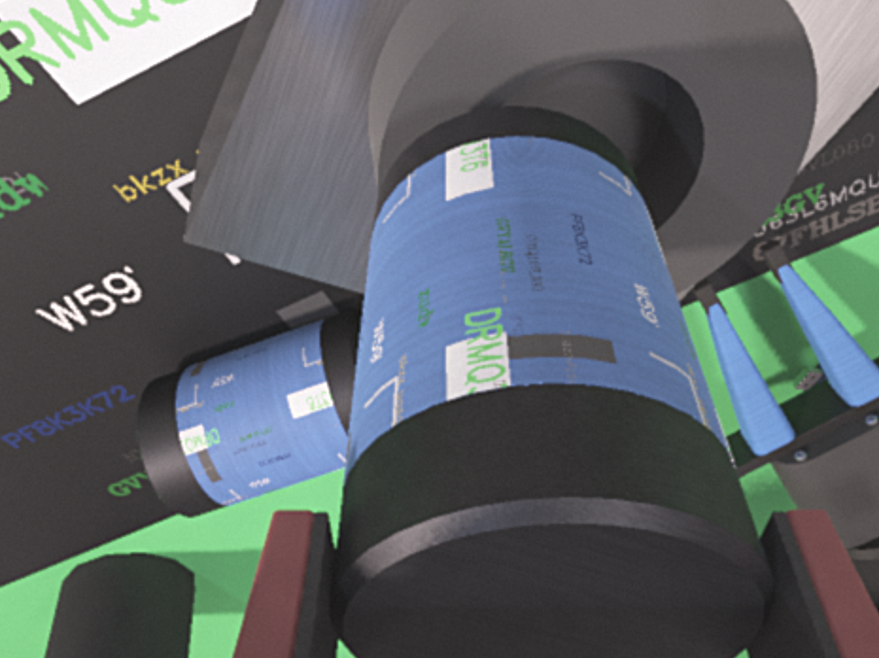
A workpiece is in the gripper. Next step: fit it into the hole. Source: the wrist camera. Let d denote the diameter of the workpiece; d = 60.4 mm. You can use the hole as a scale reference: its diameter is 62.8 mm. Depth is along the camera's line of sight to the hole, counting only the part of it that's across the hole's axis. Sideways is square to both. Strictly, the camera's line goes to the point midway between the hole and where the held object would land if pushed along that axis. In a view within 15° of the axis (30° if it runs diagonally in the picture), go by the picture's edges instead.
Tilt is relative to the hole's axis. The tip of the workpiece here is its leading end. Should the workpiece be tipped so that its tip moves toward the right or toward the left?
Its tip should move toward the left.
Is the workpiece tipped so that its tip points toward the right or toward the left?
Its tip points toward the right.
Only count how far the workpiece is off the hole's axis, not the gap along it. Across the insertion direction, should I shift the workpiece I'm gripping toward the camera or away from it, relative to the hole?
I should shift it away from the camera.
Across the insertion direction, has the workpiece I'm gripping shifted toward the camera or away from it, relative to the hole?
It has shifted toward the camera.
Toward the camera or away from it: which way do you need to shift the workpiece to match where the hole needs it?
Away
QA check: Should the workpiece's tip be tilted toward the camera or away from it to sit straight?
The tip should be tilted 4° toward the camera.
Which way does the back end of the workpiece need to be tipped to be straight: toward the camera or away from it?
The back end needs to be tipped away from the camera.
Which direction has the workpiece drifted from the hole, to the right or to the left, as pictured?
It has drifted to the left.
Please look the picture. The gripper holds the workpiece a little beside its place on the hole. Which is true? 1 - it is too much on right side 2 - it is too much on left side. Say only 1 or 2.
2
